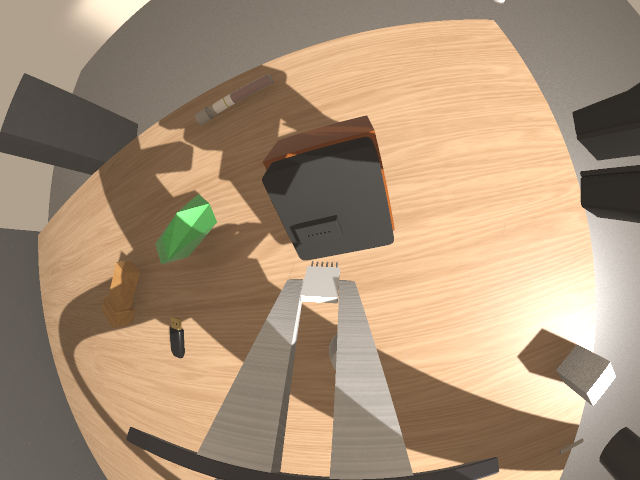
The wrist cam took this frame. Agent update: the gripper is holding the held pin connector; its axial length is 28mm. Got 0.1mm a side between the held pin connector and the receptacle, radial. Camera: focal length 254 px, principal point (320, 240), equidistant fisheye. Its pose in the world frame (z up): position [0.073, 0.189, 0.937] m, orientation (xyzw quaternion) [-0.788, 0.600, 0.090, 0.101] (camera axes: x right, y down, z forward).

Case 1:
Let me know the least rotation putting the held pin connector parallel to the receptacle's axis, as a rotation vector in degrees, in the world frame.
[4, -8, 0]
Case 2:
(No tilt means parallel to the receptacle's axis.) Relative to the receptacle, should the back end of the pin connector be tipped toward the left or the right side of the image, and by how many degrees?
Toward the right side, 2.9 degrees
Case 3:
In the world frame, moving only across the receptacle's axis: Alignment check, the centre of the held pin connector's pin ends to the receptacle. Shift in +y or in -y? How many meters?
+y, 0.0048 m
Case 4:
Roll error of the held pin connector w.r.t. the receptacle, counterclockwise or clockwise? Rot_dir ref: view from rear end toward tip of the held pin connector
Clockwise
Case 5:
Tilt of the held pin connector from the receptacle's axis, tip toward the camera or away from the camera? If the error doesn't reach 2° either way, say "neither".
Away
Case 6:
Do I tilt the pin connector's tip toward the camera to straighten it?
Yes.
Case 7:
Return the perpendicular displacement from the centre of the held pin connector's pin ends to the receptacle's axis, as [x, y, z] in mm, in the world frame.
[-0.2, 4.8, 1.8]
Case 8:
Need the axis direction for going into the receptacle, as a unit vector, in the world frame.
[0.62, 0.30, -0.73]
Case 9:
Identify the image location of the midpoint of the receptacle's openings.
(318, 234)
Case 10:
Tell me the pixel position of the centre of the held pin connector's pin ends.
(324, 262)
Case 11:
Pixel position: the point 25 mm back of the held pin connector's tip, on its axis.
(319, 295)
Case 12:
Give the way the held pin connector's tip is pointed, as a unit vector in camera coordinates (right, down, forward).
[0.11, -0.51, 0.85]
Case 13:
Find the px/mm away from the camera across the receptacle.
1.3
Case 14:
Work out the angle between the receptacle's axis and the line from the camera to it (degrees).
38.5°
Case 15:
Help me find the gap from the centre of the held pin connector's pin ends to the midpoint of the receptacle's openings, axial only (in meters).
0.0219 m
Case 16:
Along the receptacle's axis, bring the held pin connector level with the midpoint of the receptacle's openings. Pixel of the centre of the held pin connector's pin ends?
(327, 235)
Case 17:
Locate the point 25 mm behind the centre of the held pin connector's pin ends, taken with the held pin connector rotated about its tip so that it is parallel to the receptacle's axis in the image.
(321, 301)
